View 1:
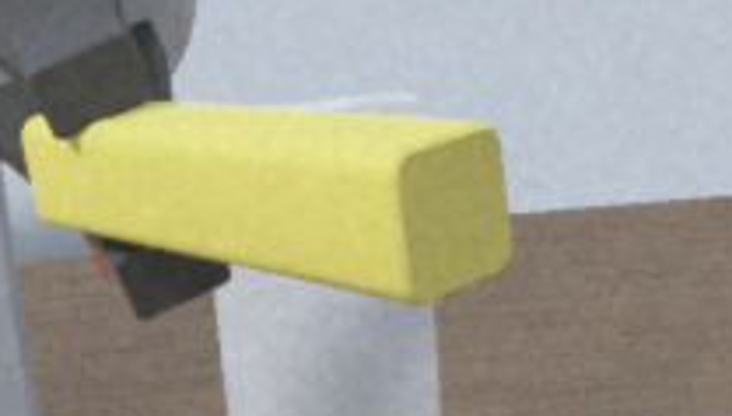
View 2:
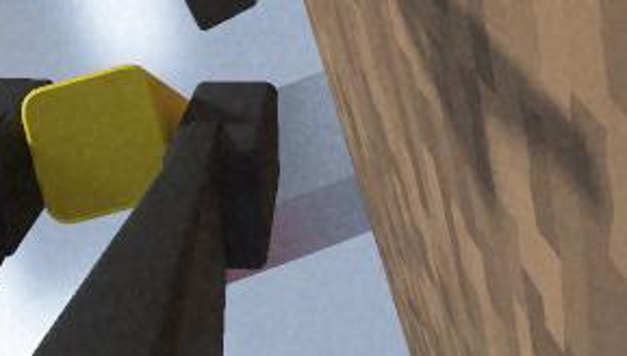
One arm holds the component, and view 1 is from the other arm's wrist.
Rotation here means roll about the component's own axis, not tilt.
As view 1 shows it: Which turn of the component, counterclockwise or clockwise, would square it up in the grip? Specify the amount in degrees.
counterclockwise, 17°
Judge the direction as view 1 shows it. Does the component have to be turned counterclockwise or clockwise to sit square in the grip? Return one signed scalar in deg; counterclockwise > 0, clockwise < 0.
+17
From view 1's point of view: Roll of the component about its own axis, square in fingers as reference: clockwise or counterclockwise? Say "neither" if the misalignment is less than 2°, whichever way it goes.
clockwise
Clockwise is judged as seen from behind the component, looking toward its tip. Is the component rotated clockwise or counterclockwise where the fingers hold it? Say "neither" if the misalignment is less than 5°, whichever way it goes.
counterclockwise
